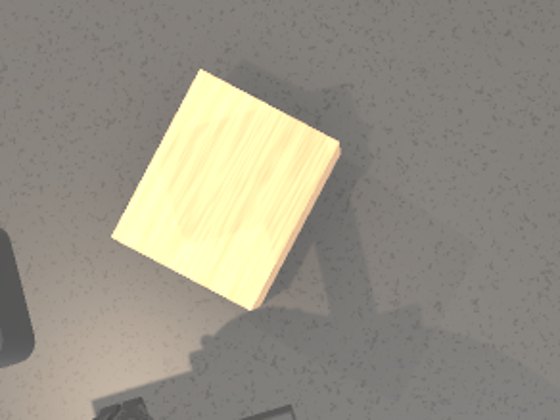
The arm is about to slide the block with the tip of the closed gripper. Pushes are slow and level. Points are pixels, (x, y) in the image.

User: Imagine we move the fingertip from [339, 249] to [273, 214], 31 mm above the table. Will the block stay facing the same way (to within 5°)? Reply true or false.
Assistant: true
